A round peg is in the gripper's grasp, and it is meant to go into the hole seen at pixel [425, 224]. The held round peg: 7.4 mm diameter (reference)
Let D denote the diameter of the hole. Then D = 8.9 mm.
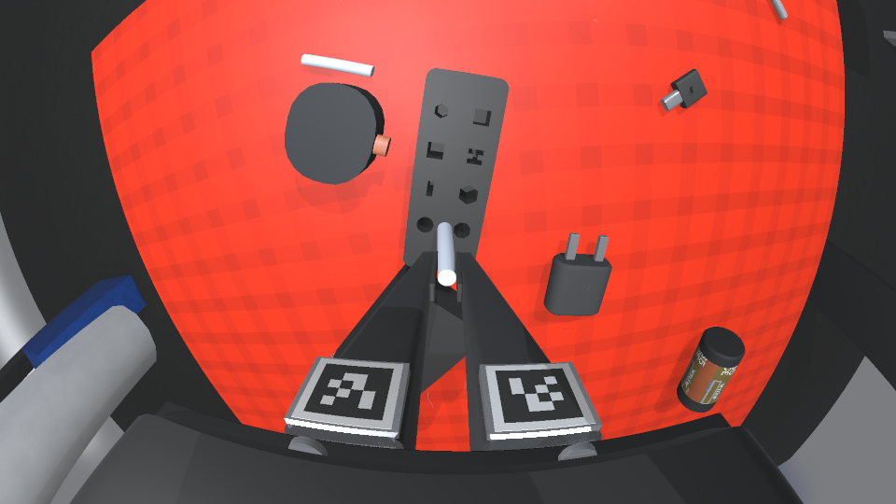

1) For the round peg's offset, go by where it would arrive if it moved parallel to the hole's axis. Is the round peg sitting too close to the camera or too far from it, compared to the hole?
Too close
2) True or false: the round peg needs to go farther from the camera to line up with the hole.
True
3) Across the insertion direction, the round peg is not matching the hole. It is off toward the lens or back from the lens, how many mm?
Toward the lens, 2.6 mm.
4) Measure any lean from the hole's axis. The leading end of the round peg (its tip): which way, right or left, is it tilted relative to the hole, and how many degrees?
Left, 4°
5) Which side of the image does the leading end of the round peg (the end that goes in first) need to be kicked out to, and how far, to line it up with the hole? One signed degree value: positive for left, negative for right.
-4°
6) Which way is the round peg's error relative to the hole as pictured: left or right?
Right
